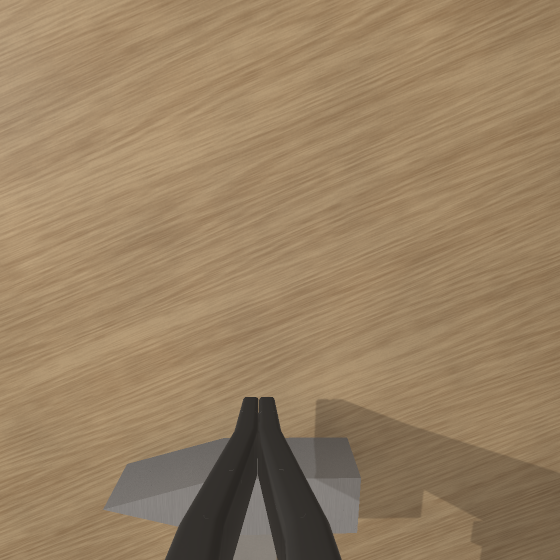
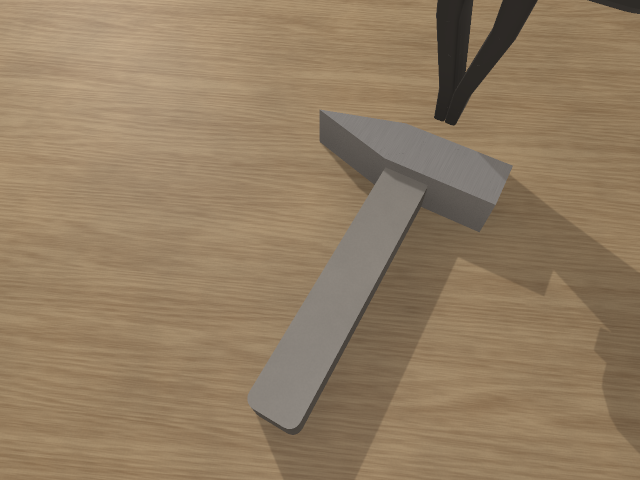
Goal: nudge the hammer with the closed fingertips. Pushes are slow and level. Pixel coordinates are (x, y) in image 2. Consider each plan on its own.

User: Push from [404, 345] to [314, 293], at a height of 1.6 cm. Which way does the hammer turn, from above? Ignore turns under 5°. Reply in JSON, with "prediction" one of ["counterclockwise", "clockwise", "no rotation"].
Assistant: {"prediction": "clockwise"}

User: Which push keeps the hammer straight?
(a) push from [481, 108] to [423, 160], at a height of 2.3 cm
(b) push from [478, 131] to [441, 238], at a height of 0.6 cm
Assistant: (a)

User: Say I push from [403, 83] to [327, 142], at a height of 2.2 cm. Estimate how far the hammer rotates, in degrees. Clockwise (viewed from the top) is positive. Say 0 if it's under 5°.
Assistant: -25

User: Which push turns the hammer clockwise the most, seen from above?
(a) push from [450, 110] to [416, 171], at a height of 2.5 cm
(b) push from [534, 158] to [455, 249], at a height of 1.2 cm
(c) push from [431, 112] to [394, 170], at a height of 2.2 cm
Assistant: (b)

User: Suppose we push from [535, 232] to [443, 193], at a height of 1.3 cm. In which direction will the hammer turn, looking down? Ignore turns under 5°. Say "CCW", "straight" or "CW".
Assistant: straight

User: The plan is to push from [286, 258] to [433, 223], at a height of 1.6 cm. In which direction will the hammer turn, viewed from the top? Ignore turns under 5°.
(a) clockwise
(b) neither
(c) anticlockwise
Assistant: c
